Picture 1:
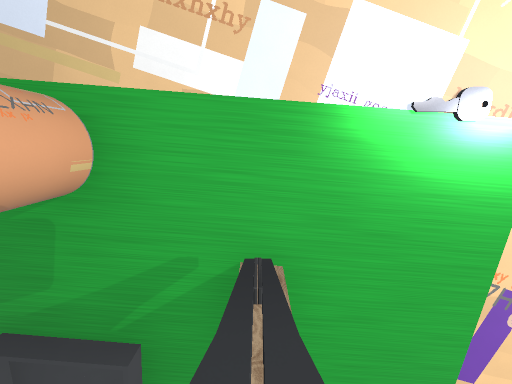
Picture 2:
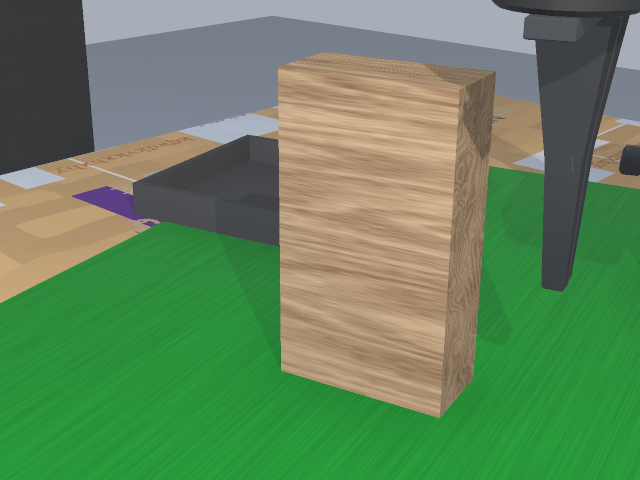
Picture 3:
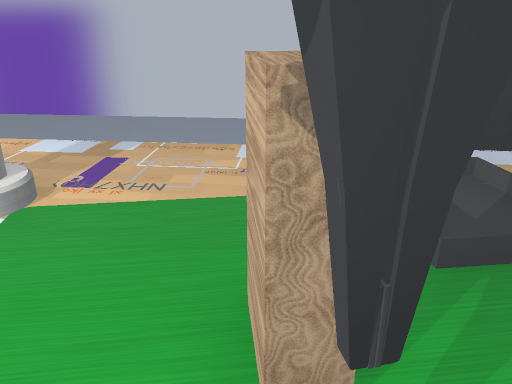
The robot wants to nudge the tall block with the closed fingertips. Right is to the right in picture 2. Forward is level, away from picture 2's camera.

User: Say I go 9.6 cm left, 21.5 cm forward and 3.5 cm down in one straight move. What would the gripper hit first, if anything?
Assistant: The tall block
